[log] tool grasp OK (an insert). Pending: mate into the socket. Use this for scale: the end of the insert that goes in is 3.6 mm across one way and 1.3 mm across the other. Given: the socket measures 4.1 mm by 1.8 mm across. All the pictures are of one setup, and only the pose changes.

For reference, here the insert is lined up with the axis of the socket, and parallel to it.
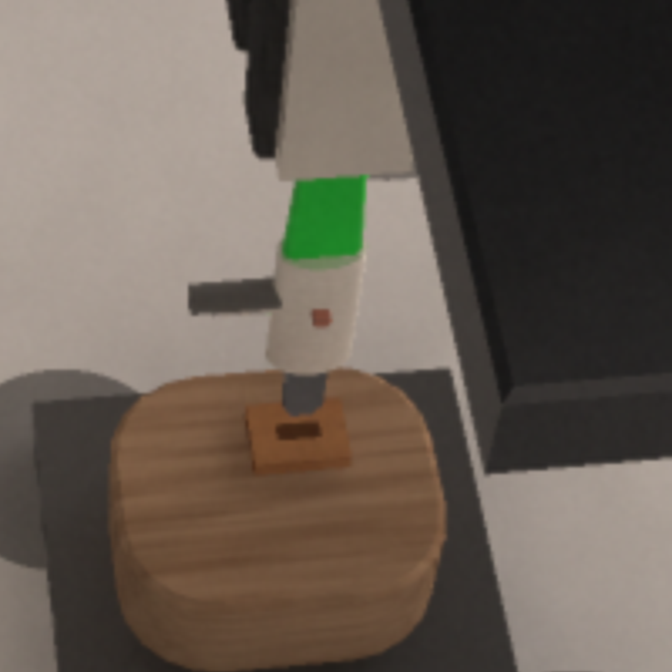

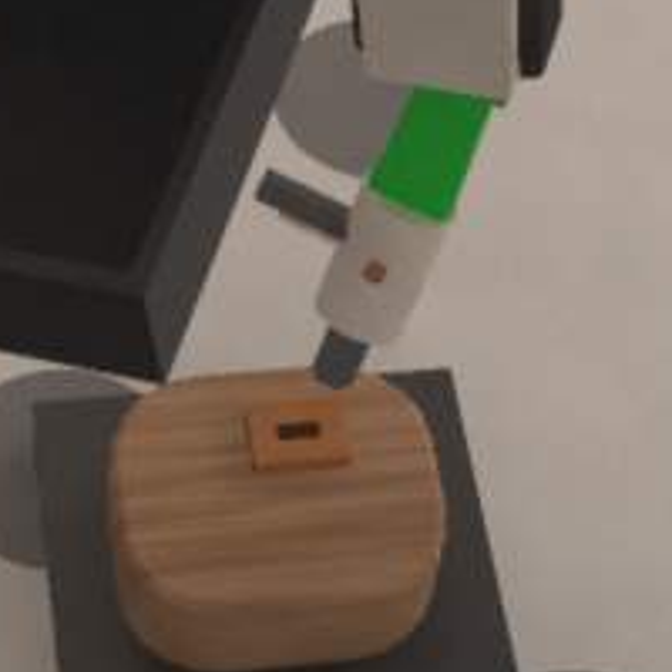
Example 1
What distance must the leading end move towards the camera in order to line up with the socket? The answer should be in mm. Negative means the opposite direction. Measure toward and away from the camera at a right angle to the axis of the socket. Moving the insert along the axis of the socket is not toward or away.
-9.4
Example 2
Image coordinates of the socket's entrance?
[298, 430]
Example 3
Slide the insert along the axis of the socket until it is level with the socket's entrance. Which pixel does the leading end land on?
[308, 522]
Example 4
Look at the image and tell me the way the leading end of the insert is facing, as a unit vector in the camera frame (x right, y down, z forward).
[-0.21, 0.54, 0.81]

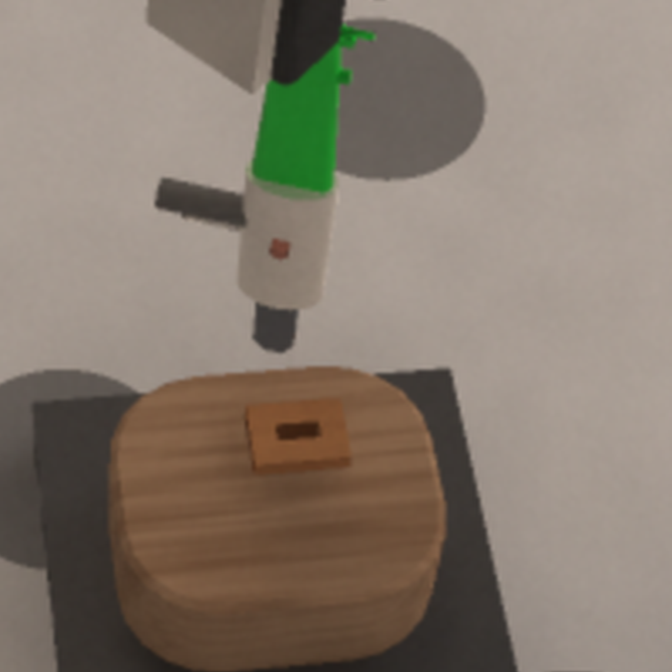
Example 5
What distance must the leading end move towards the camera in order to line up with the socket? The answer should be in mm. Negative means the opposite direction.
0.6
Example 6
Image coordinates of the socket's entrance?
[298, 430]
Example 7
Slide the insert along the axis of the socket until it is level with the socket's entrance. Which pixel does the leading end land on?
[265, 421]
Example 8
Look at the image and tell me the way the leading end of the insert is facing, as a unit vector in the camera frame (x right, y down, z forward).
[-0.05, 0.53, 0.85]
